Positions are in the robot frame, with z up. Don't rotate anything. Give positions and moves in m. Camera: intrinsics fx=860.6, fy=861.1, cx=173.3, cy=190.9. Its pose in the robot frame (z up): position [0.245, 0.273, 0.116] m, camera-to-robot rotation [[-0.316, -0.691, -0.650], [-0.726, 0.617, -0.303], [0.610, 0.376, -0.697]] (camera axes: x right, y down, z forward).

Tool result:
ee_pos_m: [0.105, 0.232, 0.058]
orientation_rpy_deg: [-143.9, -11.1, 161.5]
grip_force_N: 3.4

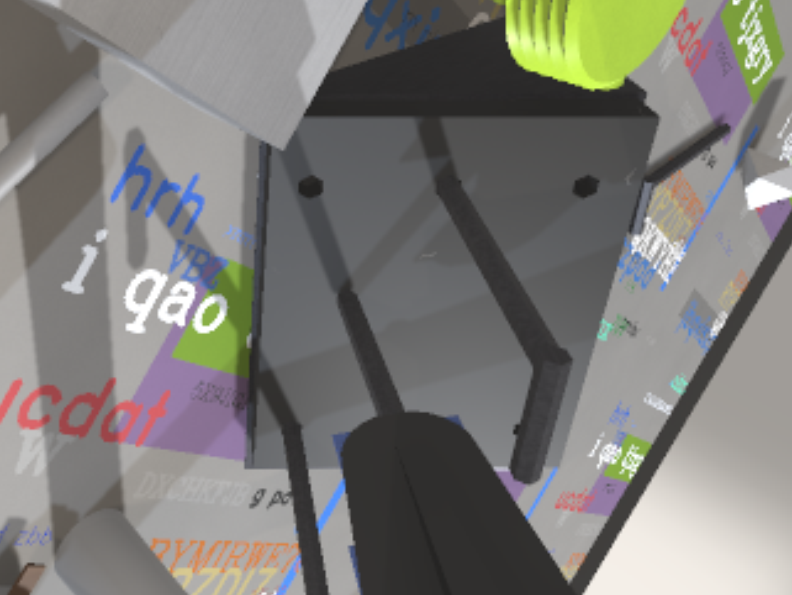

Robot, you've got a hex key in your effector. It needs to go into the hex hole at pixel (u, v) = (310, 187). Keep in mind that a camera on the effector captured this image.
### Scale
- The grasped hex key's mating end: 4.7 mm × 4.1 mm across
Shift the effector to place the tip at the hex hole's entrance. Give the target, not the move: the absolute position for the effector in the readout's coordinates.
[0.132, 0.228, 0.052]
